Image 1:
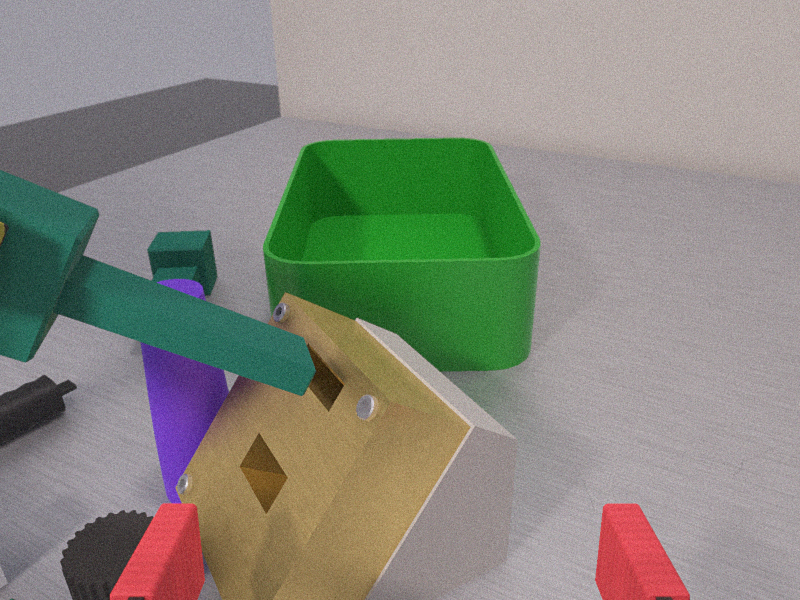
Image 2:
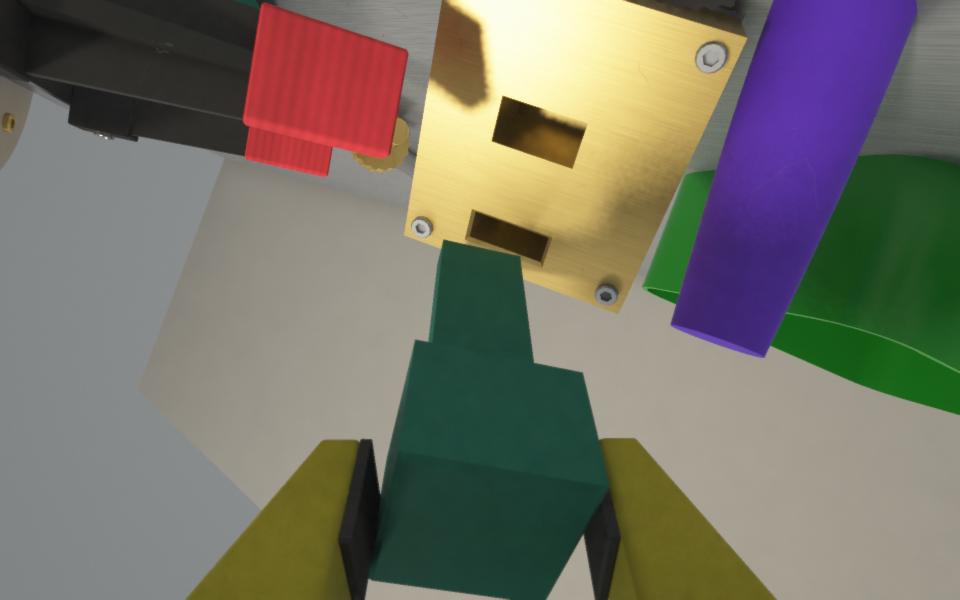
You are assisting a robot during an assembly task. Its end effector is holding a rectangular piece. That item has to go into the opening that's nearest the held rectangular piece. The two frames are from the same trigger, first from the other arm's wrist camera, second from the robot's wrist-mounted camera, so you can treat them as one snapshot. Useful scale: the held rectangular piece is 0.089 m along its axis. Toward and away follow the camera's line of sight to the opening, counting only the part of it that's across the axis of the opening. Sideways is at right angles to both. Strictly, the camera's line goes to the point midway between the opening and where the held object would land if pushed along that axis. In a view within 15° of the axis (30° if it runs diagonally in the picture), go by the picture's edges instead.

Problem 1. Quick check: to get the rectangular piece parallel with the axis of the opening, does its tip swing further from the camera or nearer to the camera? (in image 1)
further
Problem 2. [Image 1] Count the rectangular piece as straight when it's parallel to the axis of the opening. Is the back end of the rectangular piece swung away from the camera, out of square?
Yes
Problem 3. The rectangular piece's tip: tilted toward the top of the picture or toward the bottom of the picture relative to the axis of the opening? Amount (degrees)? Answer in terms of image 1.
1 degree down
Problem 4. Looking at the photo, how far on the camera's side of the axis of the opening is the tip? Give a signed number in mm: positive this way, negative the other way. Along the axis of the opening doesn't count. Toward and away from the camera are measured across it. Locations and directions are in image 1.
6.0
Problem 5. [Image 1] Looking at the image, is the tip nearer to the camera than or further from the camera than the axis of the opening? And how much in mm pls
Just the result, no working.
6.0 mm nearer
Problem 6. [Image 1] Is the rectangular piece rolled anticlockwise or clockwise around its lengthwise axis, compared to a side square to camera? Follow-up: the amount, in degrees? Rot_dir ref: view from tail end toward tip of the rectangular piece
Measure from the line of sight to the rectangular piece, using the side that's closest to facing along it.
20 degrees clockwise
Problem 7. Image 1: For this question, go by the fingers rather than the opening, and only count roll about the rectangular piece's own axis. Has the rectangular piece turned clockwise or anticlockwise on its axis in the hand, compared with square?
clockwise
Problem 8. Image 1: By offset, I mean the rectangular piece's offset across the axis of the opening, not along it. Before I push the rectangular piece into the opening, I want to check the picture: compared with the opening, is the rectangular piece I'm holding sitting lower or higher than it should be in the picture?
higher
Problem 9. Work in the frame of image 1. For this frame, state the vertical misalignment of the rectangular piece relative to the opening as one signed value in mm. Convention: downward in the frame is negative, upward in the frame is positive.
+2.2 mm
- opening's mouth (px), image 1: (316, 378)
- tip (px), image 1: (304, 366)
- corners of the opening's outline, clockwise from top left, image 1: (308, 347), (341, 385), (326, 411), (294, 371)
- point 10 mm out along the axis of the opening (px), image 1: (288, 369)
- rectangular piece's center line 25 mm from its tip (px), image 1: (216, 334)
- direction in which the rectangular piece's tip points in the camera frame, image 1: [0.85, 0.36, 0.37]
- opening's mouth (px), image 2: (507, 238)
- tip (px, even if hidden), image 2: (478, 259)
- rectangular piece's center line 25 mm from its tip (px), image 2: (478, 308)
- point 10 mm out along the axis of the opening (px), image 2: (497, 254)
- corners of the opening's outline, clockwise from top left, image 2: (474, 212), (548, 239), (539, 263), (468, 237)
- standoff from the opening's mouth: 9.3 mm
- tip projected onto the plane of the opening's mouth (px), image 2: (488, 244)
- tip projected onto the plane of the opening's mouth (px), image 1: (331, 374)
